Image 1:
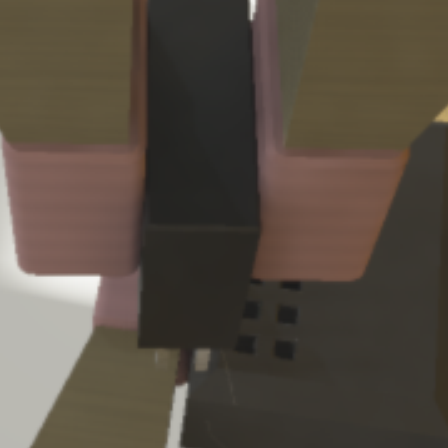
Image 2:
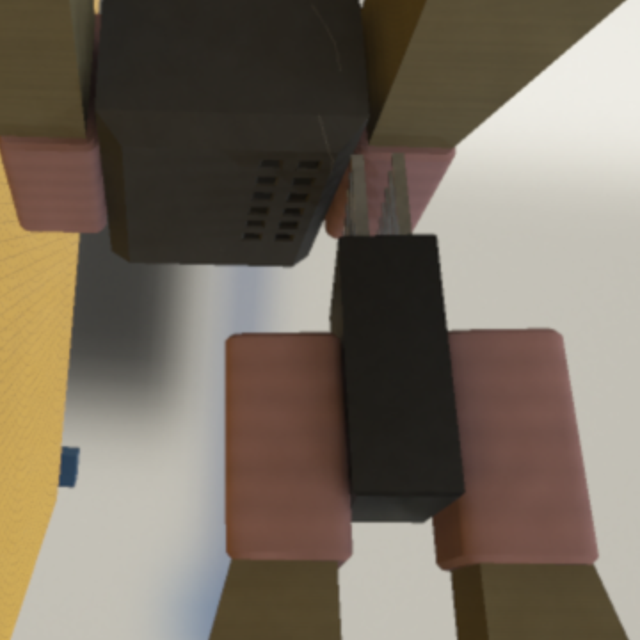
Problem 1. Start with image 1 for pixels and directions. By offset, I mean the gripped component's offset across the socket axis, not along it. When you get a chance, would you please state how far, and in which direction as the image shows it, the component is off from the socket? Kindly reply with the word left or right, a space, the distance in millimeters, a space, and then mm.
left 8.3 mm
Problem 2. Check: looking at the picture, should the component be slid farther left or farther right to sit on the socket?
Farther right
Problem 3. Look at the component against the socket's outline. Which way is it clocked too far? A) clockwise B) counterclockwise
B
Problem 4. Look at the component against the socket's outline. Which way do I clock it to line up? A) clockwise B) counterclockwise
A
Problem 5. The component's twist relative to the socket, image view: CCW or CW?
CCW
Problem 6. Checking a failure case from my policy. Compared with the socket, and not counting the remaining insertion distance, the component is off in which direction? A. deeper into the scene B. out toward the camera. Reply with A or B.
B
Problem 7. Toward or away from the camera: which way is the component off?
Toward the camera
